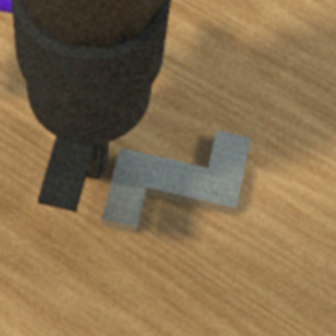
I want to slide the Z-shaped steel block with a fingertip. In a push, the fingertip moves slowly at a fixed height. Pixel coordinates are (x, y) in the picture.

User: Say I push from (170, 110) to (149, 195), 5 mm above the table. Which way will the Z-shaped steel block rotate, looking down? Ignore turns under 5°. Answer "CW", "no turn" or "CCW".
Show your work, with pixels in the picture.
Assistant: In the picture, it goes mostly down.
The center of mass is at (176, 181).
The push's line passes left of the center of mass.
Pushing down, left of the center of mass, turns it counterclockwise.
Answer: CCW
